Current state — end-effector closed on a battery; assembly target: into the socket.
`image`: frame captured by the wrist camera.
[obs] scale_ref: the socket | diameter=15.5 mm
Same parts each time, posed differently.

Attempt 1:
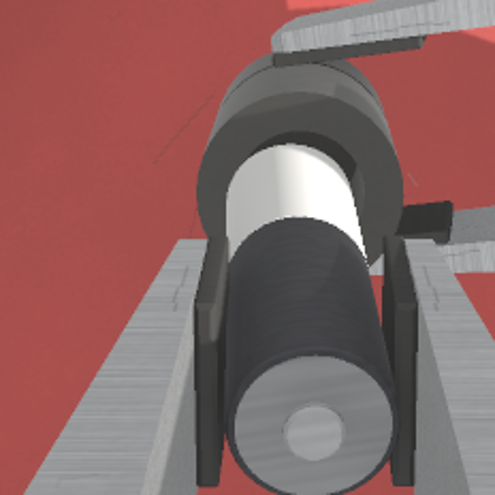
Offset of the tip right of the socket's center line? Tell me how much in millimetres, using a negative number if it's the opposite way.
-1
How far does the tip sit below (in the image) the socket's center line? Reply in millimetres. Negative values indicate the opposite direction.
-1
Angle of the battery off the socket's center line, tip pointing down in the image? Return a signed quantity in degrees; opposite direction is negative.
-8
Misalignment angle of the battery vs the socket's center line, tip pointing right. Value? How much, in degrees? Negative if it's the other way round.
-3
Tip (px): (289, 202)
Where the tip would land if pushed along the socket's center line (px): (290, 185)

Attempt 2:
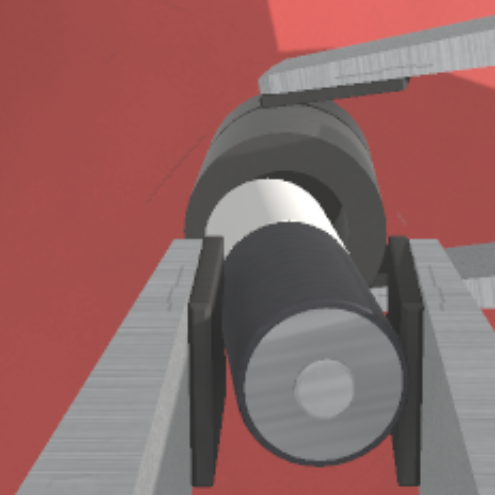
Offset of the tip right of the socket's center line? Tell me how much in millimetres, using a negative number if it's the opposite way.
-2
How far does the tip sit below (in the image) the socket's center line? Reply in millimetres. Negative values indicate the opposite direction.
-2
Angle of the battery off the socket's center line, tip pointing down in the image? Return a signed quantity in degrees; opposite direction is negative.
0
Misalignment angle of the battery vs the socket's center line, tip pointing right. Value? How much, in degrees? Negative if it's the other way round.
-7
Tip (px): (267, 239)
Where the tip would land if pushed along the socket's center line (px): (269, 217)
